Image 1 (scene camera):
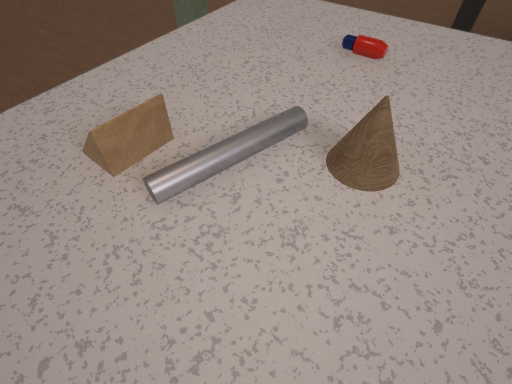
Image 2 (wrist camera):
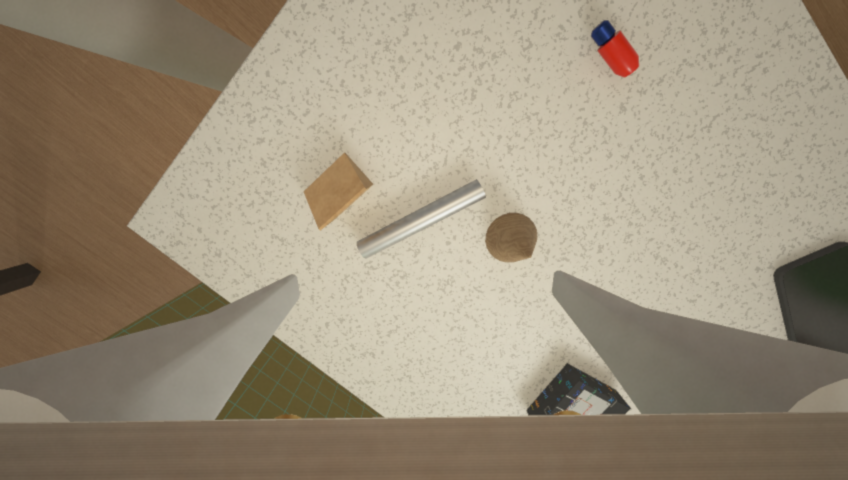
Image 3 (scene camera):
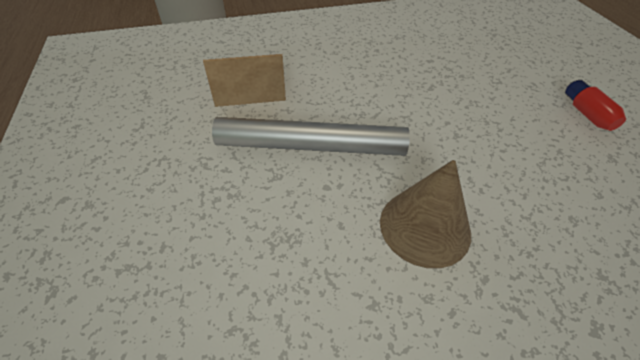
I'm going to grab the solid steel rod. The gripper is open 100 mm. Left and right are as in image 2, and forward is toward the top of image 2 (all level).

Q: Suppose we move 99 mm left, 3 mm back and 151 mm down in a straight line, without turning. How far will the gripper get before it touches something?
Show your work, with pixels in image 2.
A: Path of the gripper's tip: [425, 284] to [311, 215]
Height above the table: 168 mm to 17 mm
Nothing is in the way.
Answer: All the way
